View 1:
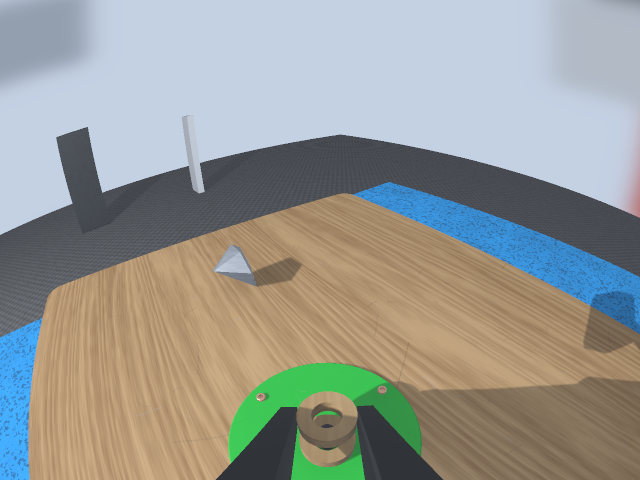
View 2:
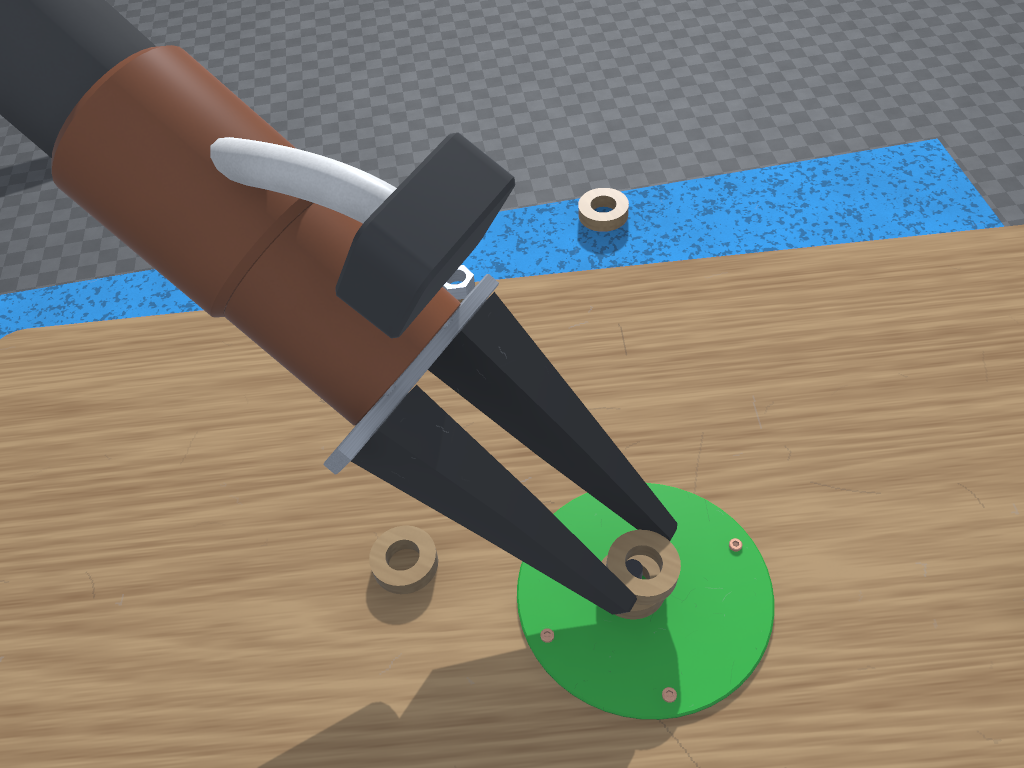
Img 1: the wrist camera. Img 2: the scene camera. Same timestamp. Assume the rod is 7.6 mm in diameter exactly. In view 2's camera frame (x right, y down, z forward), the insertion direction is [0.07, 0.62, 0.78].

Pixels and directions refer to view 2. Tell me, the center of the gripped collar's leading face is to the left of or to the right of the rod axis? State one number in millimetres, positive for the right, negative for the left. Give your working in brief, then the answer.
Lower end at (641, 571), rod at (632, 568)
Gap along the axis ≈ 1.0 mm
Pushed straight on, it lands at (641, 572)
Its miss has a component of 9.2 px to the right
Scale that way ≈ 2.7 px/mm
Offset = 9.2 / 2.7 = 3.4 mm
So: 3.4
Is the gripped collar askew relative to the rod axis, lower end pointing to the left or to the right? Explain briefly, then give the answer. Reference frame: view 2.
Lower end at (641, 571)
10 mm back along its center line: (644, 559)
If it were straight, that would be at (642, 559)
The difference has a component of 1.9 px to the right
At about 2.78 px/mm, that's 1.9 / 2.78 = 0.7 mm
Its top leans asin(0.7 / 10) = 4° that way, so its lower end points to the left
So: left
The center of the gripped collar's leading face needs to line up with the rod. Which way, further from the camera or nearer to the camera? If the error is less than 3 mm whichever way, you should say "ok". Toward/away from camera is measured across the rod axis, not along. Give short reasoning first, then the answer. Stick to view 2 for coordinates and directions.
View 2: lower end at (641, 571), rod at (632, 568)
View 1: lower end at (327, 423), rod at (327, 431)
Let g be the gap along the axis, d the offset away from view 2's camera, and s the offset to the right in view 2
s ≈ 3.4 mm
In view 2 it looks -1.0 mm out along the axis: 0.46 g + 0.89 d - 0.01 s = -1.0
In view 1 it looks 3.9 mm out along the axis: 0.41 g - 0.35 d + 0.84 s = 3.9
Solving: g = 1.1 mm, d = -1.7 mm
So: ok
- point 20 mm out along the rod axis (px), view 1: (326, 411)
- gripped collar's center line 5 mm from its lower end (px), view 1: (327, 417)
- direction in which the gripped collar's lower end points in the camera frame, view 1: [0.05, 0.91, 0.42]
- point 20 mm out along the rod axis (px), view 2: (634, 542)
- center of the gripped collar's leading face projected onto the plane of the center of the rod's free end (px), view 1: (327, 424)
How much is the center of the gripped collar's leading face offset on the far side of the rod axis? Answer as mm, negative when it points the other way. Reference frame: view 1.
3.8
